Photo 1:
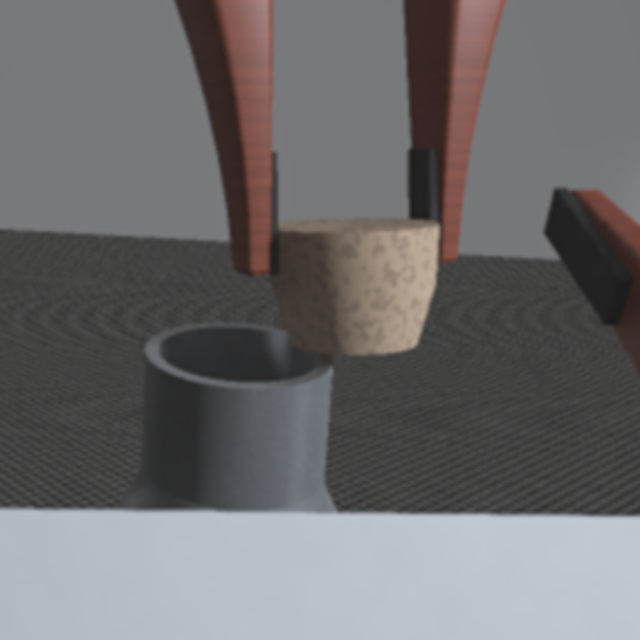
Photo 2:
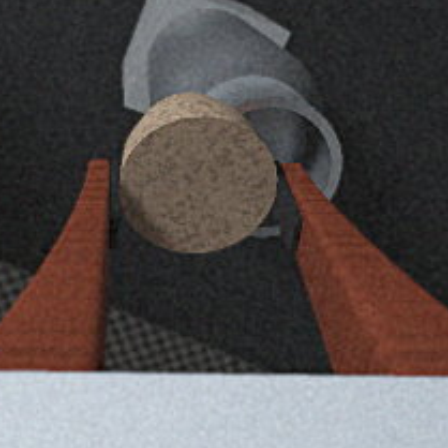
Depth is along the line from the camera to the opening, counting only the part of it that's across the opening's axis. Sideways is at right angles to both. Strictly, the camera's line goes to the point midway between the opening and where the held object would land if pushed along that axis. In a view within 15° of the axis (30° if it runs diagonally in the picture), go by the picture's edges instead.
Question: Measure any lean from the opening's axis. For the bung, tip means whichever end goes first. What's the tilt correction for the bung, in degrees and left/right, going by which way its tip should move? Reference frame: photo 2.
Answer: 4° left
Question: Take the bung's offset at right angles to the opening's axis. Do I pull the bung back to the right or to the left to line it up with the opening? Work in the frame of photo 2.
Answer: right
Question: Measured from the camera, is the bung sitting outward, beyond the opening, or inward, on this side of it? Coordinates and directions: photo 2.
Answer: Inward
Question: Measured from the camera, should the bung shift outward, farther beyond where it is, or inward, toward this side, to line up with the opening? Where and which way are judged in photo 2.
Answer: Outward
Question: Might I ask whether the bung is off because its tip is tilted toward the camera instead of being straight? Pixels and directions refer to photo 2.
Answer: Yes
